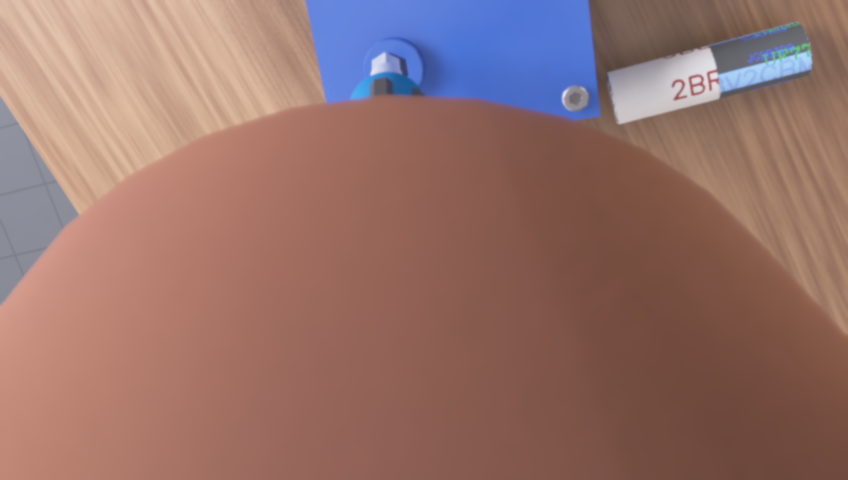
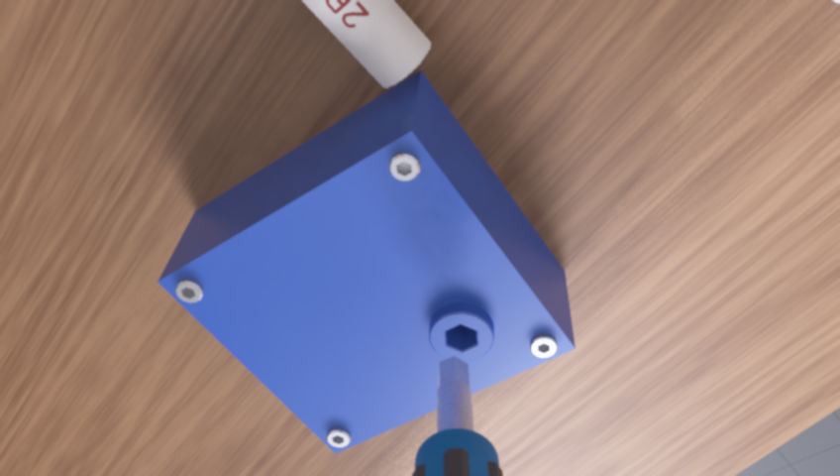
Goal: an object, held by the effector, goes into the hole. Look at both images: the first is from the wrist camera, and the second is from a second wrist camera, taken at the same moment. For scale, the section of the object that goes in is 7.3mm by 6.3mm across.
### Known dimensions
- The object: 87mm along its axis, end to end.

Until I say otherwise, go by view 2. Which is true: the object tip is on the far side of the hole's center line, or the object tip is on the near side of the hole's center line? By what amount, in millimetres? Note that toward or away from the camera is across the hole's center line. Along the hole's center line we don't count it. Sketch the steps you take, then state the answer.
Leading end at [453, 368], hole at [461, 338]
Gap along the axis ≈ 9.2 mm
Pushed straight in, it lands at [454, 341]
Its miss has a component of 3.1 px to the far side
Scale that way ≈ 3.28 px/mm
Offset = 3.1 / 3.28 = 0.9 mm
=> 0.9 mm to the far side

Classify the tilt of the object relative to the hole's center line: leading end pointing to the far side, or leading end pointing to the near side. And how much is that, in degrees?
12° to the far side

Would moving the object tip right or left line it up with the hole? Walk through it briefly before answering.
Leading end at [453, 368], hole at [461, 338]
Gap along the axis ≈ 9.2 mm
Pushed straight in, it lands at [454, 341]
Its miss has a component of 6.9 px left
Scale that way ≈ 4.34 px/mm
Offset = 6.9 / 4.34 = 1.6 mm
=> right

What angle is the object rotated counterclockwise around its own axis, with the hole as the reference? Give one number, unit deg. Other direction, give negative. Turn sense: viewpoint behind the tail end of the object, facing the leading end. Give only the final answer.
-8

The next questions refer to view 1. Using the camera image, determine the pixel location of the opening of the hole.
[393, 69]

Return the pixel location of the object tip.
[386, 67]

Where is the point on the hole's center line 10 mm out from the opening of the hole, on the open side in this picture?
[386, 75]

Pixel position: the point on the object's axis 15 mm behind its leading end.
[386, 84]

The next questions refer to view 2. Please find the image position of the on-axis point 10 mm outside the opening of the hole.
[460, 368]

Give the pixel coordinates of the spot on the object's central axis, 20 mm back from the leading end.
[455, 421]

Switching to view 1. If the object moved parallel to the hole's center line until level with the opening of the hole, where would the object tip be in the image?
[392, 62]

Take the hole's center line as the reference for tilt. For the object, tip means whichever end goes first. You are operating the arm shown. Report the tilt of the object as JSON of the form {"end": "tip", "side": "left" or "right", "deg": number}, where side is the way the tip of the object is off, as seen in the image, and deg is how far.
{"end": "tip", "side": "left", "deg": 10}

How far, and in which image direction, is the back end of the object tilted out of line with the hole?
10° to the right
